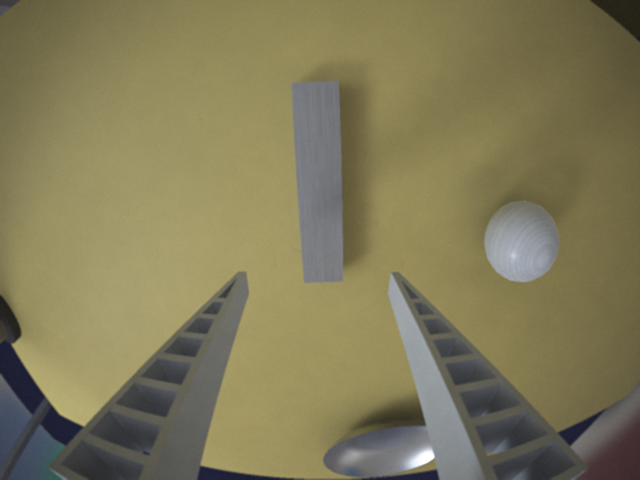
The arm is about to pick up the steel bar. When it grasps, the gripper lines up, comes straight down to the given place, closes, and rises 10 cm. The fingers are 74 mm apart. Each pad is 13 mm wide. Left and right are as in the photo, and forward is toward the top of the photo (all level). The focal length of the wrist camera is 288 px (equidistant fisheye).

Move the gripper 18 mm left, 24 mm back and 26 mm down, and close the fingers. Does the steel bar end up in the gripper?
No.

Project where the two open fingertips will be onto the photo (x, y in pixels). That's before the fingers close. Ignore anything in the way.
[233, 292] and [348, 293]

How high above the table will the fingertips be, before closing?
23 mm

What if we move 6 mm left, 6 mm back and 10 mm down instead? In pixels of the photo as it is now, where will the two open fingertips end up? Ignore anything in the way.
[242, 282] and [374, 282]

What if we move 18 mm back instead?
[251, 310] and [385, 311]

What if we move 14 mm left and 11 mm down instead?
[228, 272] and [360, 273]

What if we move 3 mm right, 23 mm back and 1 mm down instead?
[258, 317] and [389, 316]

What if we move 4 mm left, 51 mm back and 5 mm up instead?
[251, 357] and [373, 358]

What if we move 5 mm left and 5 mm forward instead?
[237, 274] and [380, 275]

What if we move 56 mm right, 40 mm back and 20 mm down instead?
[347, 318] and [452, 313]
